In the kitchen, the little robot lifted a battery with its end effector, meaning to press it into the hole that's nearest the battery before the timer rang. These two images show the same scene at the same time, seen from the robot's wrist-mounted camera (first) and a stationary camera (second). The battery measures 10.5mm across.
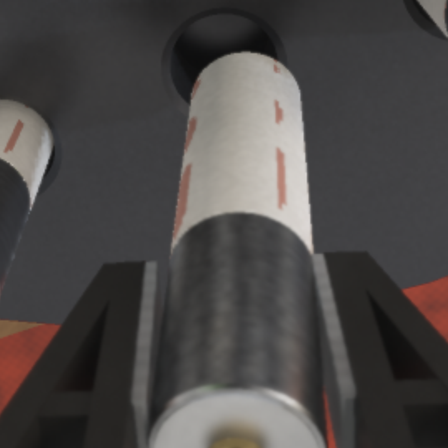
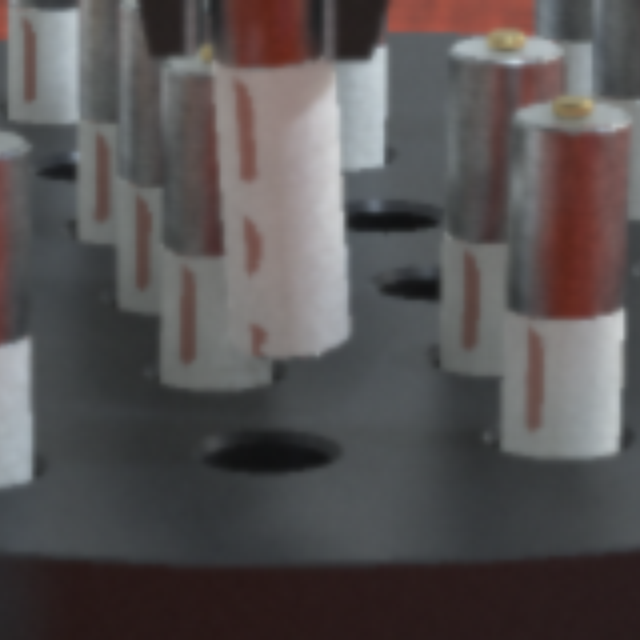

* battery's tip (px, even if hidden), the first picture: [245, 99]
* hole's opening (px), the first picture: [223, 68]
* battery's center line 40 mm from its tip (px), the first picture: [237, 405]
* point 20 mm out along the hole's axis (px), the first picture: [229, 142]
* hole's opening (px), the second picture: [267, 451]
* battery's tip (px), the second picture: [290, 338]
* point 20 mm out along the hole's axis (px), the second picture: [270, 232]
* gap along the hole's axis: 10.4 mm
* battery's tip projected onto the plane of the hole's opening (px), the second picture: [288, 451]
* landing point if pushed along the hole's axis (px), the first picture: [241, 65]

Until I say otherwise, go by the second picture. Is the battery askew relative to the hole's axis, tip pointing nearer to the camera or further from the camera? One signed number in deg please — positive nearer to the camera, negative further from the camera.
-6.3

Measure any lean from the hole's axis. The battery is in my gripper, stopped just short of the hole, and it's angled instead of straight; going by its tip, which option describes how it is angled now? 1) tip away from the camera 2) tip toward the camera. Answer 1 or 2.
1

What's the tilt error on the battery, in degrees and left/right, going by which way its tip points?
4.3° right
